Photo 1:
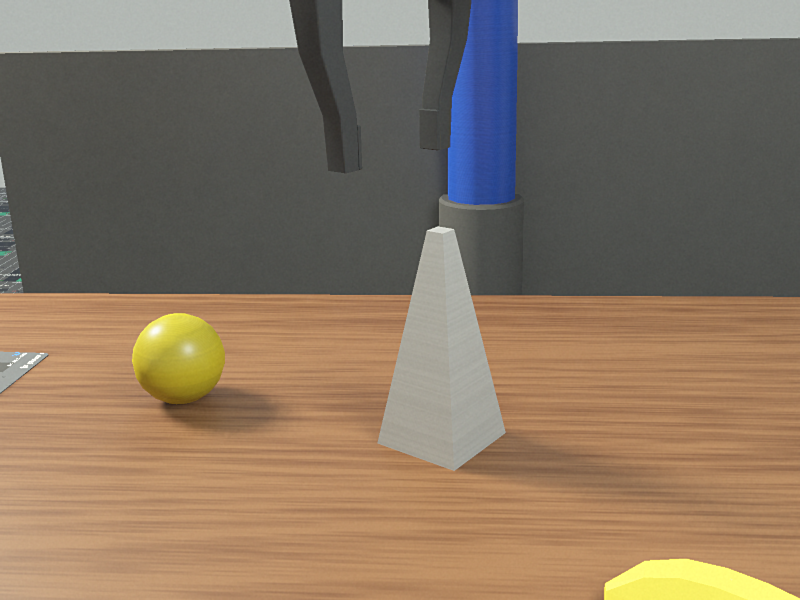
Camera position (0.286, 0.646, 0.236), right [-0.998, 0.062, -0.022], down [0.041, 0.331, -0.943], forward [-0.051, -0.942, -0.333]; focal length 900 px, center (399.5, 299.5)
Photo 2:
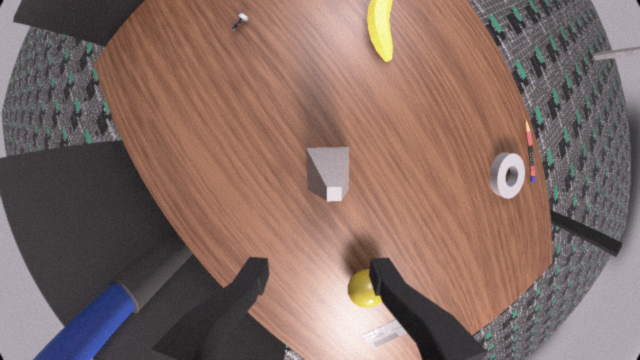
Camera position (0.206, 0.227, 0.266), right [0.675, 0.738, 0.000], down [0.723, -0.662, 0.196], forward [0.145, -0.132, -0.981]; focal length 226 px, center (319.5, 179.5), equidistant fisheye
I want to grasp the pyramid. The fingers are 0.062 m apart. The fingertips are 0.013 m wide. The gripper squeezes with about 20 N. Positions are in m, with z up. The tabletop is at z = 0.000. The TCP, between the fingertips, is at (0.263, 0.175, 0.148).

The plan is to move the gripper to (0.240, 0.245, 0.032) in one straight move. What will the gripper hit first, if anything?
The pyramid

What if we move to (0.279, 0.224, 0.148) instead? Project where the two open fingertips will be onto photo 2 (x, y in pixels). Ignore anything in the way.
(347, 236) and (442, 231)

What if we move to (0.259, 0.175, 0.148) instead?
(265, 261) and (366, 262)

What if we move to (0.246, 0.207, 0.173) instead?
(277, 233) and (410, 232)

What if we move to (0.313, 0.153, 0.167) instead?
(299, 343) and (391, 338)
